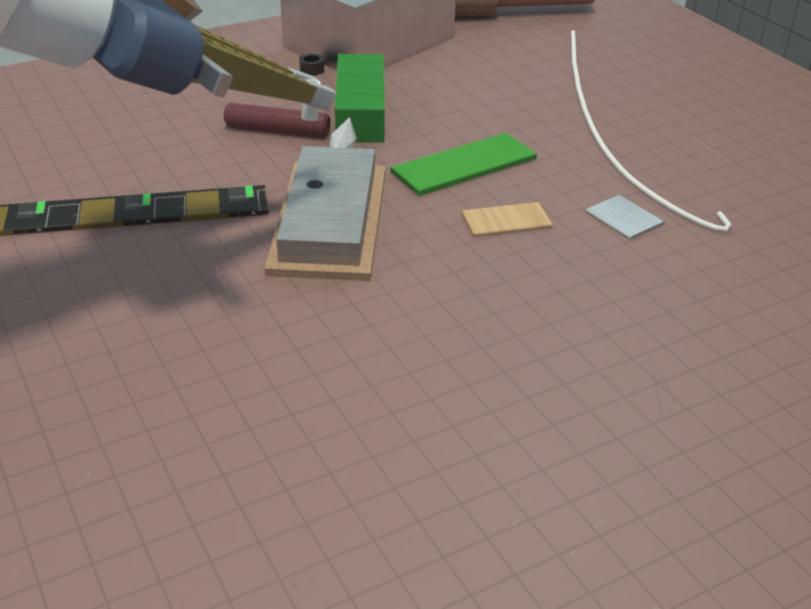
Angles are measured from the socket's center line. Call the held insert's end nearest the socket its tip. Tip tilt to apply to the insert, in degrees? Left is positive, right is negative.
-7°
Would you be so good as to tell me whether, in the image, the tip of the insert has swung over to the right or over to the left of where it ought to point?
It has swung 7° over to the left.
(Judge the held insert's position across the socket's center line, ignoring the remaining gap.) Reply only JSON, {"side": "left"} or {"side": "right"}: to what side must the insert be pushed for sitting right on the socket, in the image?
{"side": "right"}
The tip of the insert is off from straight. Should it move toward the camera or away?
away
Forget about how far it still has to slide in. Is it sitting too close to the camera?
Yes
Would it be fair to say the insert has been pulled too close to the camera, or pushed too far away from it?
pulled
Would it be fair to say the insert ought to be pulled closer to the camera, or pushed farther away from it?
pushed
